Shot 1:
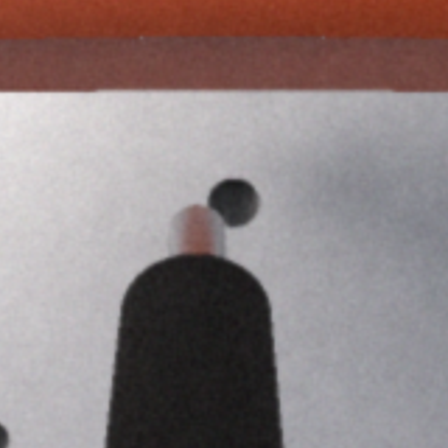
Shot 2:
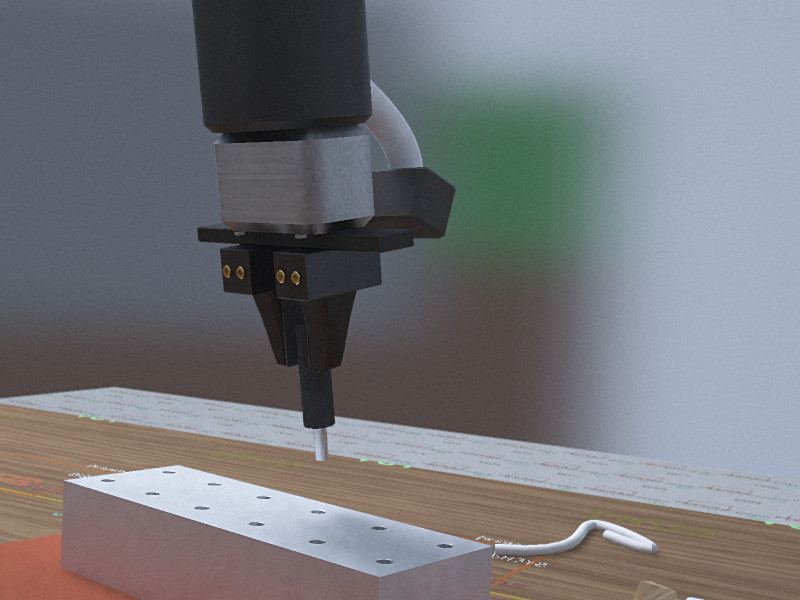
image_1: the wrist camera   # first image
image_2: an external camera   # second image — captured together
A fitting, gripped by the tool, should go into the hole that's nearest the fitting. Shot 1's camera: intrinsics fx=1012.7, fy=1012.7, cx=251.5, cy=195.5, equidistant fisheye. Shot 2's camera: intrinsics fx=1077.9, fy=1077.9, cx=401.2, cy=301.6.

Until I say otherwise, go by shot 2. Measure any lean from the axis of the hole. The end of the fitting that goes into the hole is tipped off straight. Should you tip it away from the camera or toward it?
toward

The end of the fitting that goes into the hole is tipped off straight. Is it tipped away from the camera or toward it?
away

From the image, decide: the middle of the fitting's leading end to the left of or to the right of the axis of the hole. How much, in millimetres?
0 mm

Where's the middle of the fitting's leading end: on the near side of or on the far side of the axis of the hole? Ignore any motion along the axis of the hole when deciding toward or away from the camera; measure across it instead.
Far side

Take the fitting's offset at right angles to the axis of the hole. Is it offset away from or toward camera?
Away

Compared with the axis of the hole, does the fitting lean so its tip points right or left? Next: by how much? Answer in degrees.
7.0 degrees right

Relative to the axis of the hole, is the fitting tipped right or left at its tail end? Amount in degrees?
7.0 degrees left
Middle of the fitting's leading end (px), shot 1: (197, 228)
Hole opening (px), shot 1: (234, 203)
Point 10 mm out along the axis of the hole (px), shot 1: (235, 234)
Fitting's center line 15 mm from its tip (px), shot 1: (195, 323)
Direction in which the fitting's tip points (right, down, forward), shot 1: [-0.04, -0.48, 0.87]
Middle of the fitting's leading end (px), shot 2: (322, 458)
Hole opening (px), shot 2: (318, 511)
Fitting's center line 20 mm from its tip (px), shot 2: (318, 409)
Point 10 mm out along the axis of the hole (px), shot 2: (319, 486)
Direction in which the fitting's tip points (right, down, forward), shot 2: [0.06, 0.98, 0.18]
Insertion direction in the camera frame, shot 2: [-0.05, 1.00, 0.03]
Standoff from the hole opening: 20 mm
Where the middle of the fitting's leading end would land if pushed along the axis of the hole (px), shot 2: (319, 508)
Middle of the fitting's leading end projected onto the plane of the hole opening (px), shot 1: (201, 167)

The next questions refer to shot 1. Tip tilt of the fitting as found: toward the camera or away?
As found, the tip is tilted 10.6° toward the camera.
